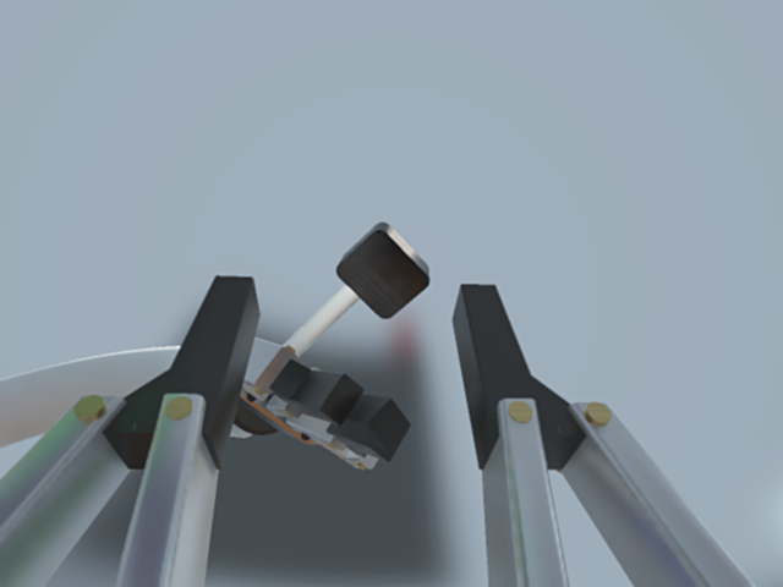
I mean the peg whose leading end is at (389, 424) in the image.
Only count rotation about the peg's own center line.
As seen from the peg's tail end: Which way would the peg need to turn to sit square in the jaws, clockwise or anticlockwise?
clockwise

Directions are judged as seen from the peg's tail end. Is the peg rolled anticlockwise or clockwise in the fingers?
anticlockwise

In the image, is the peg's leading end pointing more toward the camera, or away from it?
toward
